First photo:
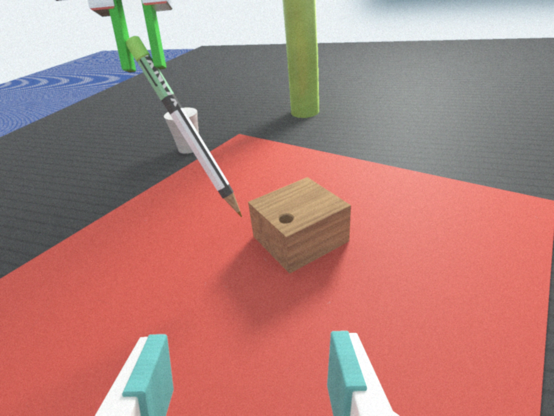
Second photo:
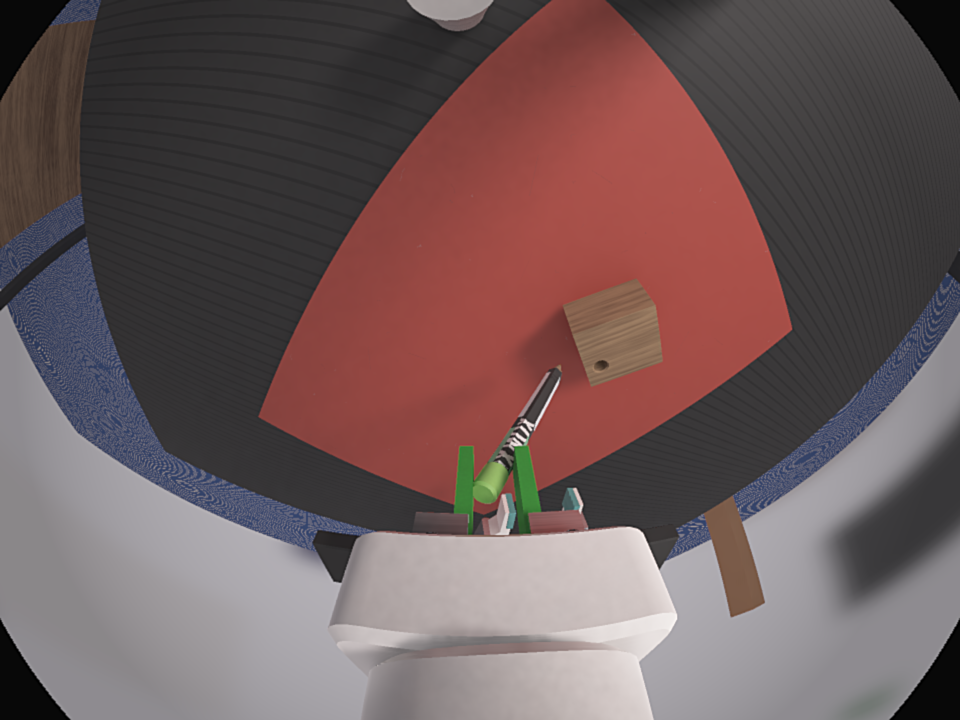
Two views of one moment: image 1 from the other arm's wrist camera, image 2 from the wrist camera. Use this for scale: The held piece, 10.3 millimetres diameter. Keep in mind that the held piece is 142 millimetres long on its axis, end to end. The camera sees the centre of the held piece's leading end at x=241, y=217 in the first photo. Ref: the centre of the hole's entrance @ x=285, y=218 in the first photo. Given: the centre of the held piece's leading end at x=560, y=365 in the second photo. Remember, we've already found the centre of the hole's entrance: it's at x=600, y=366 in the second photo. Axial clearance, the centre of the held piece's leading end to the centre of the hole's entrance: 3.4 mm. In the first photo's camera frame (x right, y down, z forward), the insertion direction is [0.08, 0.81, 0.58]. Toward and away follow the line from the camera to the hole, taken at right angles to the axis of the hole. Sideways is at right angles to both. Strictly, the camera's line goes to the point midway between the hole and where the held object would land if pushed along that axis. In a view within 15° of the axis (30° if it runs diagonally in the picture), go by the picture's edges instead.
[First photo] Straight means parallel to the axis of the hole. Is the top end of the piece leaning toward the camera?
No

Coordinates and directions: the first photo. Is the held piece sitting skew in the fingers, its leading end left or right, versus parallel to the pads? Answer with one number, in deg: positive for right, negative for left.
+23

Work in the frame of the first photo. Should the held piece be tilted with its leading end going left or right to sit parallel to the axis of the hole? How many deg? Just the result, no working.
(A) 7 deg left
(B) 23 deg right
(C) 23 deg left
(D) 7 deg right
C

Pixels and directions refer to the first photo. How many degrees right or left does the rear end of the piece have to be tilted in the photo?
23° right.

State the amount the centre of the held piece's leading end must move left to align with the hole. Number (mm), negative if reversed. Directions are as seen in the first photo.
-33.1

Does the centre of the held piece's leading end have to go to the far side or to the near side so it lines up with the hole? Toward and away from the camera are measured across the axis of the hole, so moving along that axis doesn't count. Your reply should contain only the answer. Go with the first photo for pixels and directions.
Near side

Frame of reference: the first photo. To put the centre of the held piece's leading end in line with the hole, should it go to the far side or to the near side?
Near side
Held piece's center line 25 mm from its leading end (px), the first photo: x=224, y=188
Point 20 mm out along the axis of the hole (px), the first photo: x=284, y=196
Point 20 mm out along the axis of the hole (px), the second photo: x=607, y=385
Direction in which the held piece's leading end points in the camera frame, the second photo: [0.39, -0.31, 0.87]
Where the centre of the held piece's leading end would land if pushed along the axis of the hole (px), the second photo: x=559, y=361
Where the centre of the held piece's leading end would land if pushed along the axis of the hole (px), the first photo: x=242, y=220
